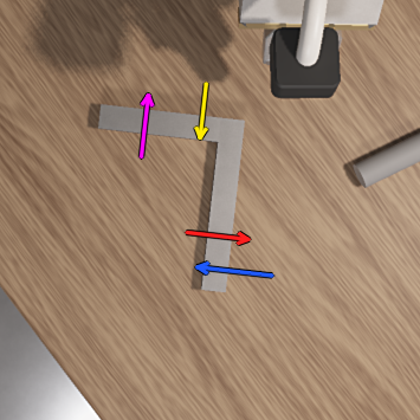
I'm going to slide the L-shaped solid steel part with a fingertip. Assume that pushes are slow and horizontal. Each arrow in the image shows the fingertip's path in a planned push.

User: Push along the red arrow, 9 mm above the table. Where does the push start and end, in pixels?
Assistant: From (187, 232) to (248, 239)

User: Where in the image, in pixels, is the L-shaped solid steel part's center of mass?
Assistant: (196, 171)

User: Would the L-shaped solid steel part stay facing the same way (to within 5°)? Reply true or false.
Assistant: false
